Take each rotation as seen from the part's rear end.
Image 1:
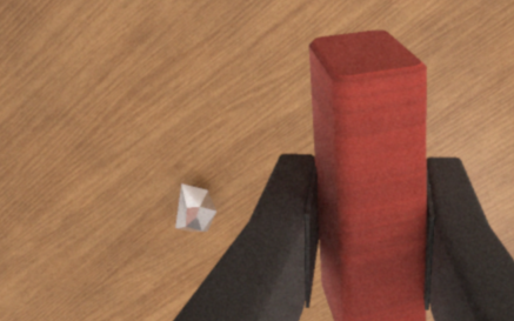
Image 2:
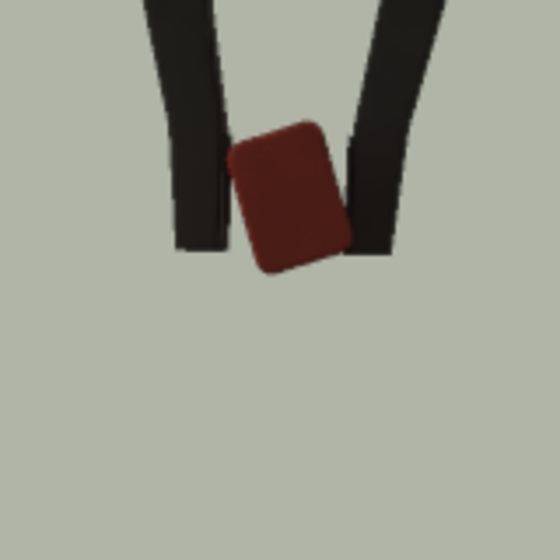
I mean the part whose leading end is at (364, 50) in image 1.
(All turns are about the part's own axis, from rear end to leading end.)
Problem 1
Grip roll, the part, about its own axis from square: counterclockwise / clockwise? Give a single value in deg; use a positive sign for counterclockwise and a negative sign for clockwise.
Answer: -18

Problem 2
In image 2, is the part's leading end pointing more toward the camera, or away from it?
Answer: toward

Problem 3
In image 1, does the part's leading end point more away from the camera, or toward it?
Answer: toward

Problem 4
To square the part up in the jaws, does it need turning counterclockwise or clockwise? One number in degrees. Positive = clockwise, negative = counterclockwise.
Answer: -18
